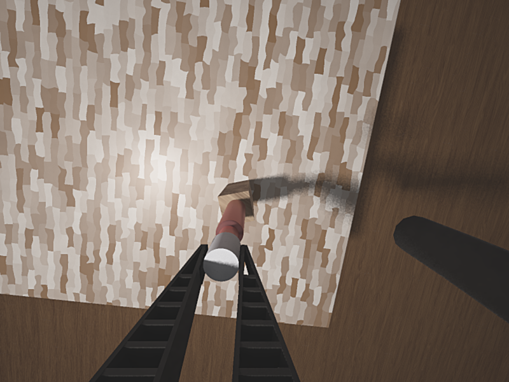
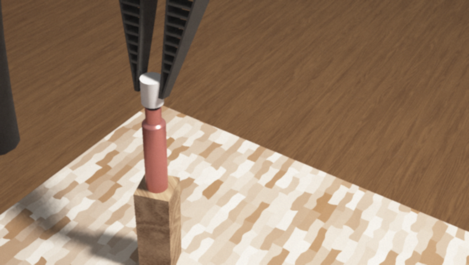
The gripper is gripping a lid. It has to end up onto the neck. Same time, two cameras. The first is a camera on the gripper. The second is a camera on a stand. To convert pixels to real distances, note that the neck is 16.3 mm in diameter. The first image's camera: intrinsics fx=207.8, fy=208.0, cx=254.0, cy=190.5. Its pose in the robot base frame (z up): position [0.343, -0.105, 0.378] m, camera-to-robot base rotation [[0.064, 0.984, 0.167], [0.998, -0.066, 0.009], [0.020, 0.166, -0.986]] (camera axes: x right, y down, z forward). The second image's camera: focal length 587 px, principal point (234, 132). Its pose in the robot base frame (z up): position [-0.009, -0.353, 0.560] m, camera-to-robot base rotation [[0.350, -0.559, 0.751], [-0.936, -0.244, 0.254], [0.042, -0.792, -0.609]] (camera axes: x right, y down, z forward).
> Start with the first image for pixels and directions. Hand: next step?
It's lined up and straight, so guide it straight on.

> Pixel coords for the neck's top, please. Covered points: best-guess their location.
(226, 243)

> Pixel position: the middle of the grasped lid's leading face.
(226, 246)

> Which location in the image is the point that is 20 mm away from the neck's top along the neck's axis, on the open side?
(223, 255)

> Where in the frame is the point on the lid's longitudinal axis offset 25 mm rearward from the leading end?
(221, 263)

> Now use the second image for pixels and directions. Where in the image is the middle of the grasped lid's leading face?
(152, 102)

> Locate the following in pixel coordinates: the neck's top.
(152, 106)

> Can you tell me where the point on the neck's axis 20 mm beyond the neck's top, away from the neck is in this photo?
(151, 88)

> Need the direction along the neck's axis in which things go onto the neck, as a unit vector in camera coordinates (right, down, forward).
[-0.04, 0.79, 0.61]

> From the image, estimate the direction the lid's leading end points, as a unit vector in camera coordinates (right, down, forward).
[-0.04, 0.79, 0.61]

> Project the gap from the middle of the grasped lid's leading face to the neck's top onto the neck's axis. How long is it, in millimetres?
4.5 mm

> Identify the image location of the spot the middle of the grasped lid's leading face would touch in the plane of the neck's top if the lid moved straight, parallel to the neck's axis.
(152, 106)

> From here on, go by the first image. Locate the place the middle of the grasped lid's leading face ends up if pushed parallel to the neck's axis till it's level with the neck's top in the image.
(226, 243)

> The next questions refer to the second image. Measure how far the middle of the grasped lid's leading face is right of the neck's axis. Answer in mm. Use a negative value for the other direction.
0.0
